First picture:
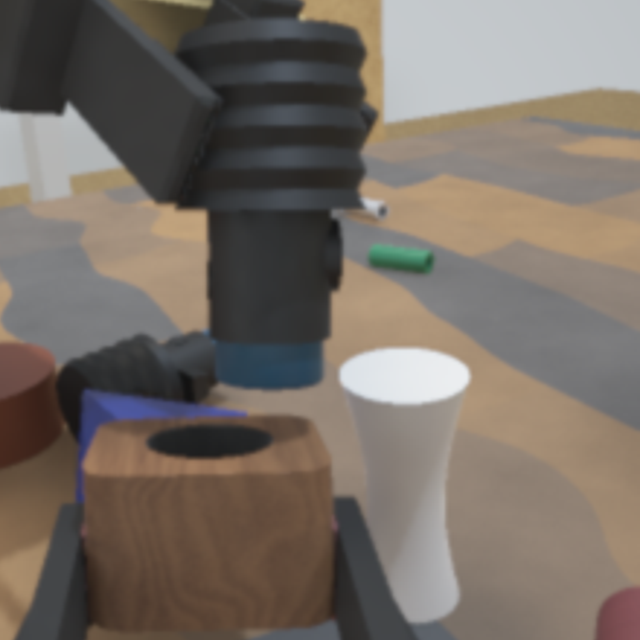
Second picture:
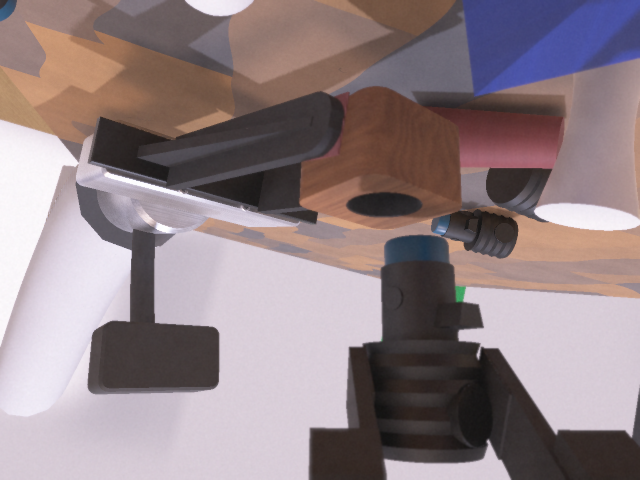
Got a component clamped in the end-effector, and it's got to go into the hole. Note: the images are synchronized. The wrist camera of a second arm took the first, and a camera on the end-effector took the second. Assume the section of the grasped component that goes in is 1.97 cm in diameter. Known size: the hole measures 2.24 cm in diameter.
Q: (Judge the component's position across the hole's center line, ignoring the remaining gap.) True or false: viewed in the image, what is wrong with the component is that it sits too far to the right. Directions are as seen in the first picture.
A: True
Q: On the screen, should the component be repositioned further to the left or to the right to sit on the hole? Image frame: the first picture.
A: It should be repositioned further to the left.
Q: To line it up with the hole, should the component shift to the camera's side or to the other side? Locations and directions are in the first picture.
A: the camera's side
